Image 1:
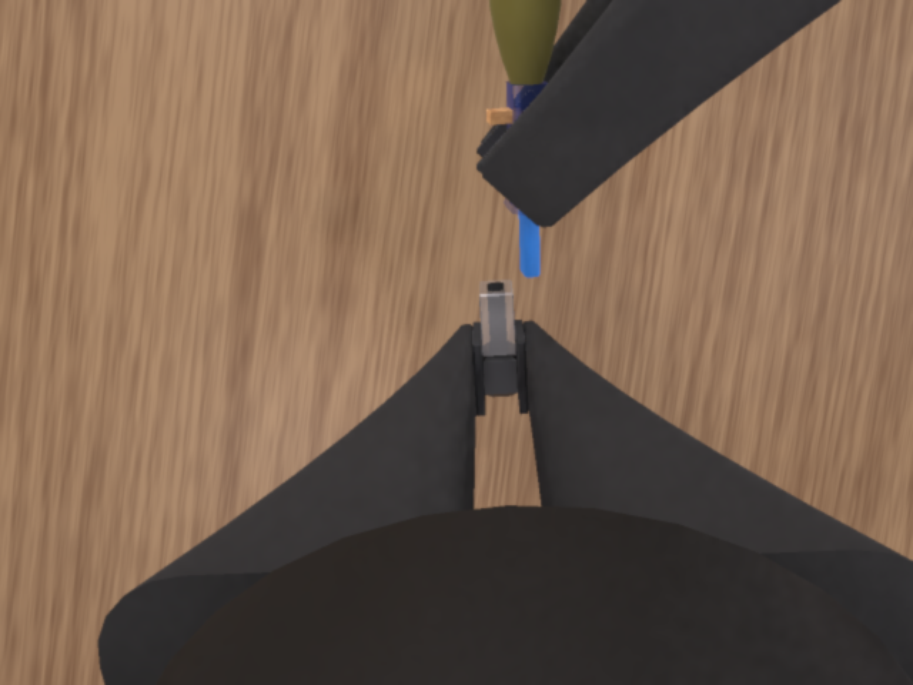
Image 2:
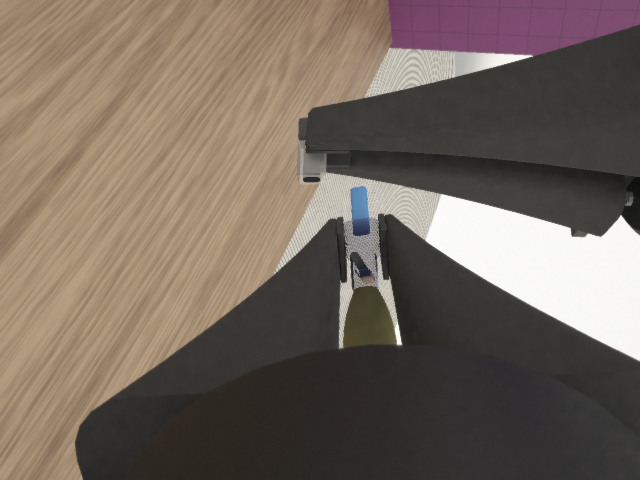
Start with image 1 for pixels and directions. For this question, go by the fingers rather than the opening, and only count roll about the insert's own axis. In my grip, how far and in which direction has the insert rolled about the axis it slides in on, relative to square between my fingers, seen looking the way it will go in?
12° counterclockwise
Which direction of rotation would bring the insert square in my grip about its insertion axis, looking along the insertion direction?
Clockwise
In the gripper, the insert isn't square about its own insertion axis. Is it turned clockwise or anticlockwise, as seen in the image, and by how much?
anticlockwise, 12°
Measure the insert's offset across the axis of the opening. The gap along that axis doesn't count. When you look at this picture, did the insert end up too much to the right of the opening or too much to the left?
right
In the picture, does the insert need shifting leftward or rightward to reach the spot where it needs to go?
It needs shifting leftward.
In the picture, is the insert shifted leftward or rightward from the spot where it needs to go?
It's shifted rightward.
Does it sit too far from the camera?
No.
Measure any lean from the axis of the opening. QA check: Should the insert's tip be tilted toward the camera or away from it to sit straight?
The tip should be tilted 3° toward the camera.
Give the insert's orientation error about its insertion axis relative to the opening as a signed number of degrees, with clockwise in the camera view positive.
-12°
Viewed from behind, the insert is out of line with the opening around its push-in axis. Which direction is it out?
Counterclockwise
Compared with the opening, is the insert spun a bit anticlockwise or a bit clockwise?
anticlockwise
